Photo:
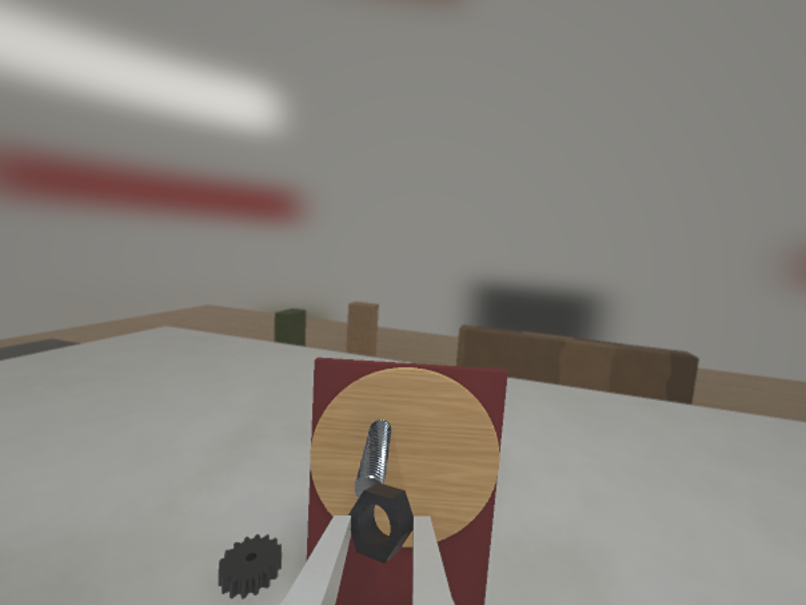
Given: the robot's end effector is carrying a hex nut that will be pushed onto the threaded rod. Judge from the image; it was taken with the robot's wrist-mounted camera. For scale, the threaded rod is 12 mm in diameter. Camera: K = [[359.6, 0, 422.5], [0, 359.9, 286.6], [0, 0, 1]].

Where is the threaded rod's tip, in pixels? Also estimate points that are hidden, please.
(368, 490)

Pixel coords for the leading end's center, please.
(389, 515)

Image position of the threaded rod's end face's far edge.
(366, 503)

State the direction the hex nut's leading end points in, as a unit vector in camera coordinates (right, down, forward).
[0.44, 0.21, 0.88]

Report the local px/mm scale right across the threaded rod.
2.6

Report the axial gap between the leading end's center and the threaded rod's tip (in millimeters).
12 mm

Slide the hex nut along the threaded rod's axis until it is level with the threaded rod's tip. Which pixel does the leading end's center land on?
(391, 492)

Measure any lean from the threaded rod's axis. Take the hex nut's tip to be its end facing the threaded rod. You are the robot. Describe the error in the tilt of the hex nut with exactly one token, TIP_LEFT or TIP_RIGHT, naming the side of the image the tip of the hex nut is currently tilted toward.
TIP_RIGHT

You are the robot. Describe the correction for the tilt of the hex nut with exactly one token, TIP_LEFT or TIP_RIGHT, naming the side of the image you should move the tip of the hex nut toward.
TIP_LEFT

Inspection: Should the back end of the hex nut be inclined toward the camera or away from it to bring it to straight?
The back end should be inclined 15° away from the camera.

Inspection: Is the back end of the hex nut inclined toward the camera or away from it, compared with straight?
The back end is inclined 15° toward the camera.

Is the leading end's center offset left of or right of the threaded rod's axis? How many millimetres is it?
right, 9 mm

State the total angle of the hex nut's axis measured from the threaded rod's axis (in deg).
33°
